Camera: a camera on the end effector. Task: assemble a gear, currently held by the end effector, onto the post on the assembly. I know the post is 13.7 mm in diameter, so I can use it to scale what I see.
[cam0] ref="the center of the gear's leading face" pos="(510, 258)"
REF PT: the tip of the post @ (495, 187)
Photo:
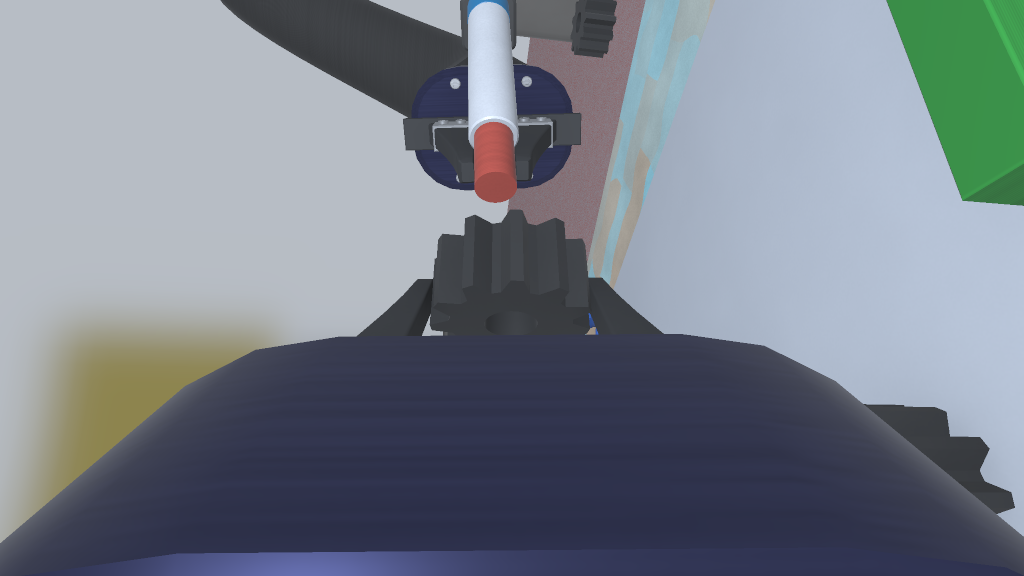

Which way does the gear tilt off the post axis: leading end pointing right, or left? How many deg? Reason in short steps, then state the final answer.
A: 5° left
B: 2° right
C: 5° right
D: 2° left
Leading end at (510, 258)
20 mm back along its center line: (510, 319)
If it were straight, that would be at (513, 316)
The difference has a component of 2.9 px left
At about 3.73 px/mm, that's 2.9 / 3.73 = 0.8 mm
Its back end leans asin(0.8 / 20) = 2° that way, so its leading end points right
So: B
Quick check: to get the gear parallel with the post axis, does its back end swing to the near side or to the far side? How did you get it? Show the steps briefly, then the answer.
Leading end at (510, 258)
20 mm back along its center line: (510, 319)
If it were straight, that would be at (513, 316)
The difference has a component of 2.8 px to the far side
At about 2.02 px/mm, that's 2.8 / 2.02 = 1.4 mm
Its back end leans asin(1.4 / 20) = 4° that way, so its leading end points to the near side
So: near side
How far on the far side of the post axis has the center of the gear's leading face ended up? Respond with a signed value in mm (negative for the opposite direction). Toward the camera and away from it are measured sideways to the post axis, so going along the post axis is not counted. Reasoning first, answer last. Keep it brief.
Leading end at (510, 258), post at (495, 187)
Gap along the axis ≈ 30.2 mm
Pushed straight on, it lands at (506, 184)
Its miss has a component of 3.2 px to the near side
Scale that way ≈ 2.28 px/mm
Offset = 3.2 / 2.28 = 1.4 mm
So: -1.4
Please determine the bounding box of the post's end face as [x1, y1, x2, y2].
[474, 171, 516, 202]
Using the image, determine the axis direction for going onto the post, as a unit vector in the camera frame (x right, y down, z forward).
[-0.05, -0.81, 0.58]
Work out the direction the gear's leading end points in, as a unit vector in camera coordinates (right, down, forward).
[-0.01, -0.85, 0.53]
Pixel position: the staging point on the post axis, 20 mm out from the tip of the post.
(497, 234)
